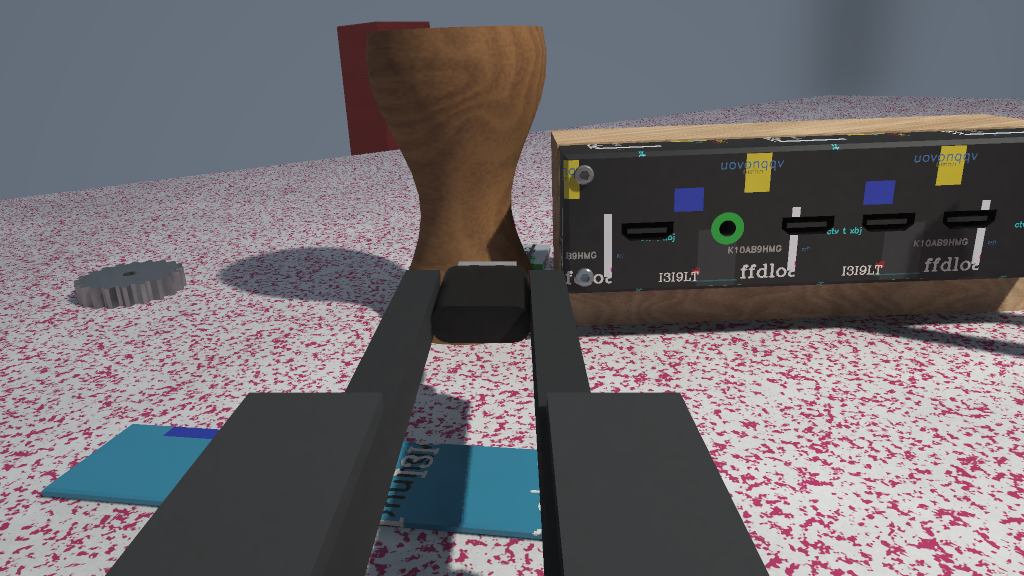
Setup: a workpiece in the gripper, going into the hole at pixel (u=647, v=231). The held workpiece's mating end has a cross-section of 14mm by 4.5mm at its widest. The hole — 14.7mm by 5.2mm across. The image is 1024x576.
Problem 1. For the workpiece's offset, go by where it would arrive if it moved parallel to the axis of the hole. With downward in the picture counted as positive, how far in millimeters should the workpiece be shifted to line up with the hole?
-2.4 mm

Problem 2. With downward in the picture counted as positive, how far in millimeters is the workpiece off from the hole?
+2.4 mm

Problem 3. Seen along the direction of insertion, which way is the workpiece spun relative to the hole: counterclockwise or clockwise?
It's spun clockwise.

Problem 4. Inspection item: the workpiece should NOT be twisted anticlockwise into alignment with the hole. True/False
False

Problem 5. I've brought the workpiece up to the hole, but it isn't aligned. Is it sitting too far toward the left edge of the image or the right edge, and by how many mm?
The left edge, 44.2 mm
